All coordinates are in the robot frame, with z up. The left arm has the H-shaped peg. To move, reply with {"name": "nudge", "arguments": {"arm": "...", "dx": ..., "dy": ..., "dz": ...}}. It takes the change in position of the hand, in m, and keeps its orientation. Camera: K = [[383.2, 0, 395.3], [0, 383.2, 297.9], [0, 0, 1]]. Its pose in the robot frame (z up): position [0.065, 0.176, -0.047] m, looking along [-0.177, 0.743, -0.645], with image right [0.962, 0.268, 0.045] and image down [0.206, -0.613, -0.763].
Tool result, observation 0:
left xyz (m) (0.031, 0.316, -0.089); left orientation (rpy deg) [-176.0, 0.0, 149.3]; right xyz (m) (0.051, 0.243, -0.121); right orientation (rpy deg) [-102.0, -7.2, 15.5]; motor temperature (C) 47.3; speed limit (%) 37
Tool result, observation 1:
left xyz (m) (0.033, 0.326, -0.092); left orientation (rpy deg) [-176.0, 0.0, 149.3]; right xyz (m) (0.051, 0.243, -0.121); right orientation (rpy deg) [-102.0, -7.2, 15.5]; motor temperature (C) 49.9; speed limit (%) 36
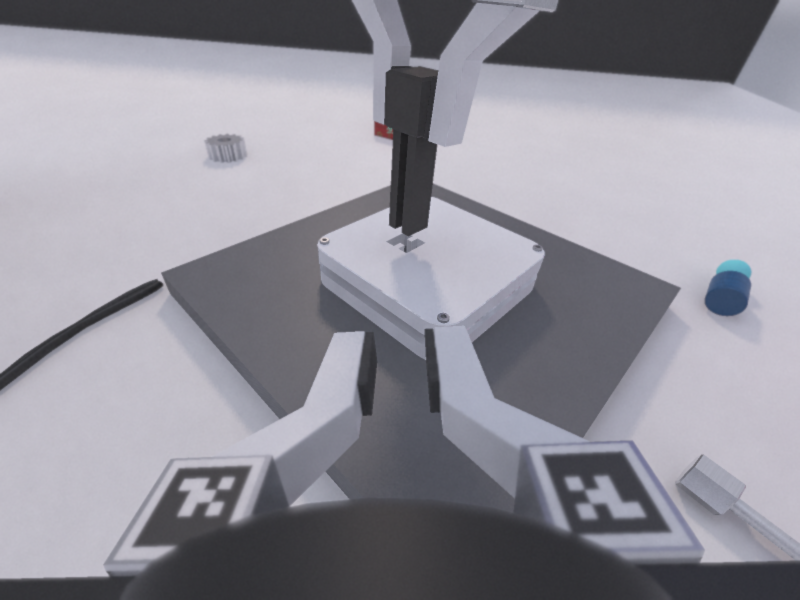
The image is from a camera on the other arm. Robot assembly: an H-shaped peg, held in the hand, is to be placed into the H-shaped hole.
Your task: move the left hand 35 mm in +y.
{"name": "nudge", "arguments": {"arm": "left", "dx": 0.000, "dy": 0.035, "dz": 0.000}}

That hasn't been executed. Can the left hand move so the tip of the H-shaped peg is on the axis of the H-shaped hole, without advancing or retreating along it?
{"name": "nudge", "arguments": {"arm": "left", "dx": -0.001, "dy": 0.004, "dz": 0.000}}
